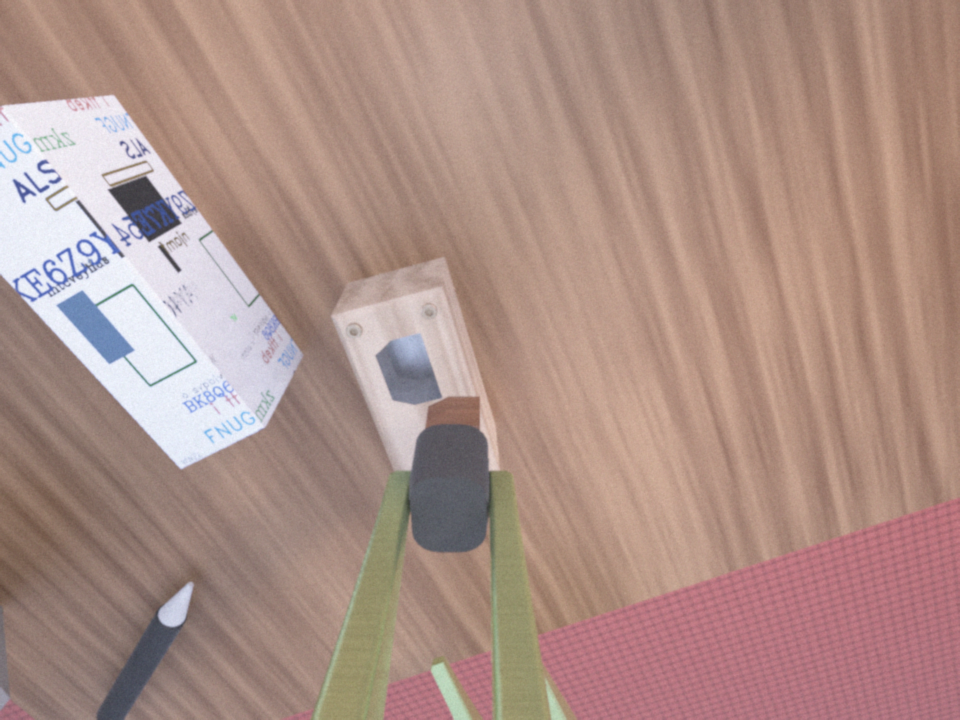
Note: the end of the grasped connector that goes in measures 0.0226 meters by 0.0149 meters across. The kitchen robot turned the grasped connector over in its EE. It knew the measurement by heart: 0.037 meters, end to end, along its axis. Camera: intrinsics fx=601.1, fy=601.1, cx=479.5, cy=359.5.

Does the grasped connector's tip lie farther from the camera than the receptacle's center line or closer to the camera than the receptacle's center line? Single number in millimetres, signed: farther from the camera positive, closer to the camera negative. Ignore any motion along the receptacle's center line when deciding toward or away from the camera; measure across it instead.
11

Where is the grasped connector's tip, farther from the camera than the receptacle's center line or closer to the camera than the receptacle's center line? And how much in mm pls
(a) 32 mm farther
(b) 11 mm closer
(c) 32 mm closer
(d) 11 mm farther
d

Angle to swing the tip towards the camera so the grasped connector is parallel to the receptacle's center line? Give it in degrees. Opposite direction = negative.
-1

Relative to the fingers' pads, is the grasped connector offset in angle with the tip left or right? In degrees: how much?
0°

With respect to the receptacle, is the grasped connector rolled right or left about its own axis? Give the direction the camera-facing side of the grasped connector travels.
Right
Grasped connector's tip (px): (454, 429)
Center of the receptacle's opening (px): (407, 372)
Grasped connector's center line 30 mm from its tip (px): (450, 495)
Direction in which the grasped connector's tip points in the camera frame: [0.00, -0.45, 0.89]
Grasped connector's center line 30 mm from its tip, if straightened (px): (453, 494)
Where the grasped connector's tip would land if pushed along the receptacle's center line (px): (454, 408)
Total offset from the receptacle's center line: 19 mm
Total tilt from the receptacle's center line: 2°
